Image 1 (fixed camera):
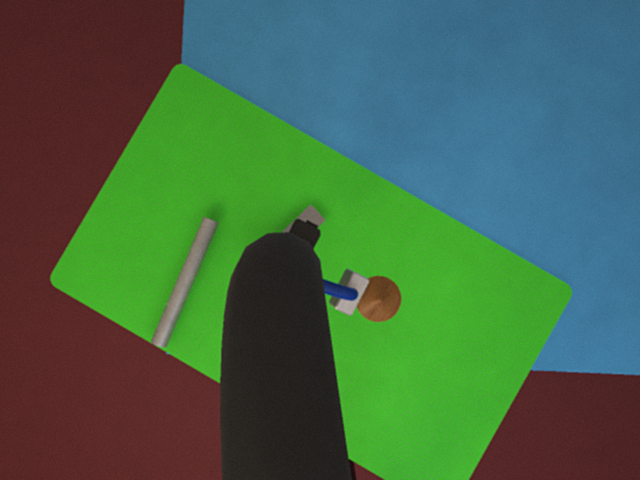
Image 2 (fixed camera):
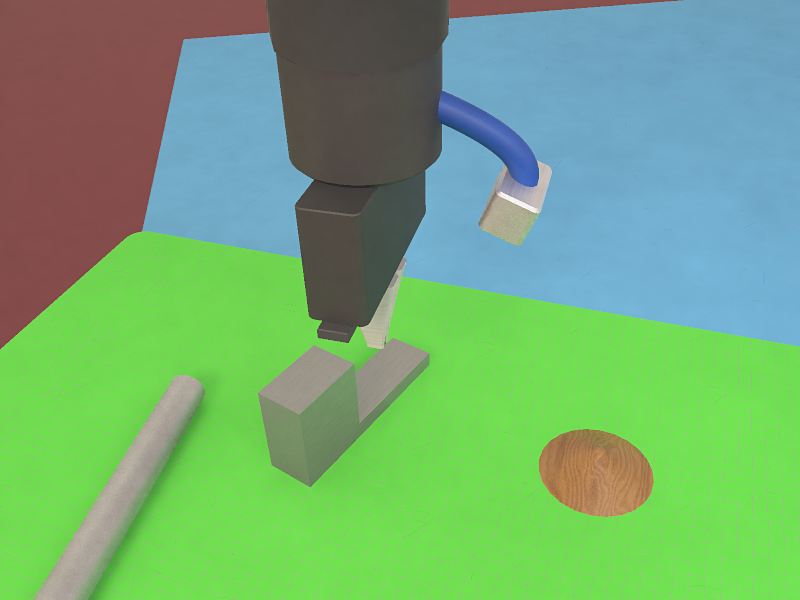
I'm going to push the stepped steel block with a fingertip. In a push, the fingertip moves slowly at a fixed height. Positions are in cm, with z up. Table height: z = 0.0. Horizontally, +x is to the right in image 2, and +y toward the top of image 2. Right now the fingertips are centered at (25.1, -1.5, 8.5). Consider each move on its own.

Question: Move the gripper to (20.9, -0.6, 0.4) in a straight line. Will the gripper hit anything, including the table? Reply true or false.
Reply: true

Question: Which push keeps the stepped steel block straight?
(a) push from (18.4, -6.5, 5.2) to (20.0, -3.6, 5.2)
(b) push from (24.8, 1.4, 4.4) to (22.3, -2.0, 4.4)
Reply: (a)

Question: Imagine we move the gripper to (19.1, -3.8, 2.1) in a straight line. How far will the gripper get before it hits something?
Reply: About 3.3 cm
